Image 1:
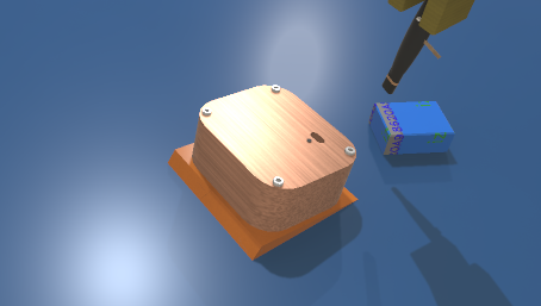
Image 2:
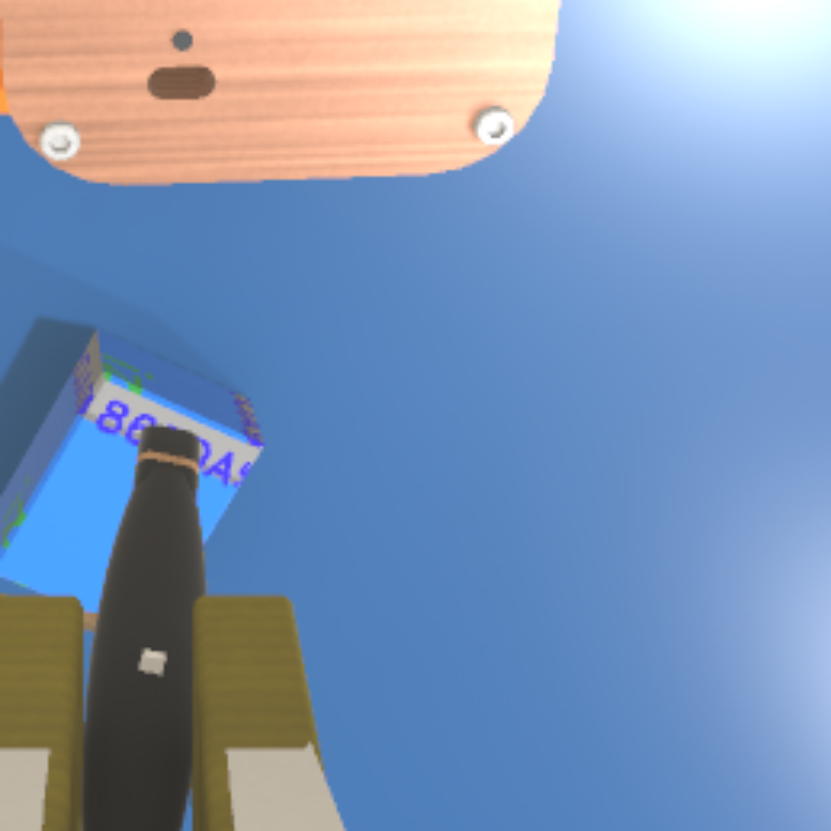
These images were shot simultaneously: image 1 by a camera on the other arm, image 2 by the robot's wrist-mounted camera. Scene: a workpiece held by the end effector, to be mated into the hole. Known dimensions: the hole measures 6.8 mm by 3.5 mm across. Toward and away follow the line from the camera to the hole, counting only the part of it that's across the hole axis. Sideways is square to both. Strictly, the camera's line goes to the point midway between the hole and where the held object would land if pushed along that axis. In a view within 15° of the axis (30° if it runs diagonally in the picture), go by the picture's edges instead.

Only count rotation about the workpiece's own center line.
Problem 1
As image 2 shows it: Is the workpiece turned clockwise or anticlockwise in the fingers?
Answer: clockwise

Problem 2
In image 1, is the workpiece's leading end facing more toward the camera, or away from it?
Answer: away

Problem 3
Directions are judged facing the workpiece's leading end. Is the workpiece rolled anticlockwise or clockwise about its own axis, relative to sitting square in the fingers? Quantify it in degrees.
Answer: anticlockwise, 11°
